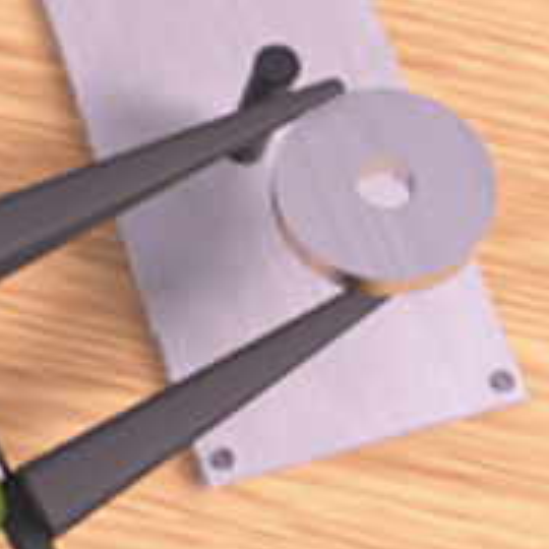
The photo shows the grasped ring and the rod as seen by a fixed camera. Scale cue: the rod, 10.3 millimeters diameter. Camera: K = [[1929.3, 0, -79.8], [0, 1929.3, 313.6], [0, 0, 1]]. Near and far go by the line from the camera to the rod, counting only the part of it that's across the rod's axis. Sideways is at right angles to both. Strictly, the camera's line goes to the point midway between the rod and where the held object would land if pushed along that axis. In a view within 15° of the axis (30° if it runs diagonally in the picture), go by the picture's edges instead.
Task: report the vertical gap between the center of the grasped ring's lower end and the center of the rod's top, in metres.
0.0043 m
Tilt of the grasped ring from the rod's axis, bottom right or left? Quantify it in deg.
Right, 7 degrees
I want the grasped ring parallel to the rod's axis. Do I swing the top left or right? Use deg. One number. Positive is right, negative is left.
7
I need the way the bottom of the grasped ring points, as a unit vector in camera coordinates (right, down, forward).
[0.07, 0.43, 0.90]
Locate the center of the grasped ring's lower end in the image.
[380, 199]
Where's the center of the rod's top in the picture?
[278, 63]
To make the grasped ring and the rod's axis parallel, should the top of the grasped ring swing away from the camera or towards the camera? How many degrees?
Towards, 4 degrees
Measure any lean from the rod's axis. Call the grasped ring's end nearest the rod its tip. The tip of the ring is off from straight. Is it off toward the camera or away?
toward
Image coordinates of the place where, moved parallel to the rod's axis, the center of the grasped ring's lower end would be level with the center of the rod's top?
[375, 207]
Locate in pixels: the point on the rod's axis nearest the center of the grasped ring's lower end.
[281, 54]
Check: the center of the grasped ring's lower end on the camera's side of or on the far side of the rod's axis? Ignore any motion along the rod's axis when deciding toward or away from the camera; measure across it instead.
Camera's side
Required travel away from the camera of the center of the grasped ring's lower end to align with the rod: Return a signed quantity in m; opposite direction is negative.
0.0209
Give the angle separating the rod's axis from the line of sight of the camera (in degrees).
28 degrees
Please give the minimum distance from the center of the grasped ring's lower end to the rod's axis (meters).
0.0379 m
